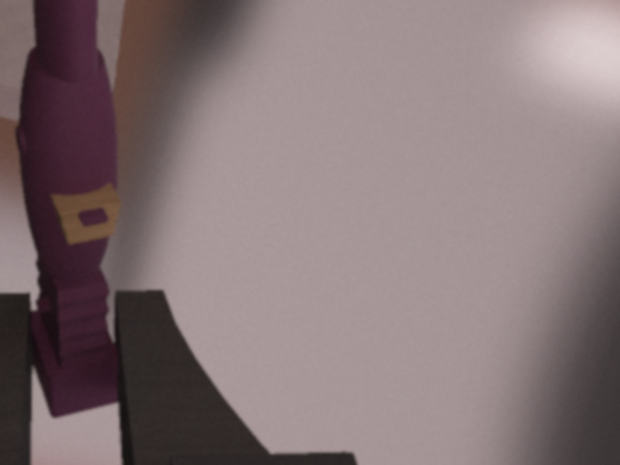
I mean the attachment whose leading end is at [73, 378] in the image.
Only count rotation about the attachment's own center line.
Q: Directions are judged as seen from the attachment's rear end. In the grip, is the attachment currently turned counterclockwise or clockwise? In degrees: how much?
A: counterclockwise, 15.6°

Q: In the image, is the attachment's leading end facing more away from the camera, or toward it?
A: away
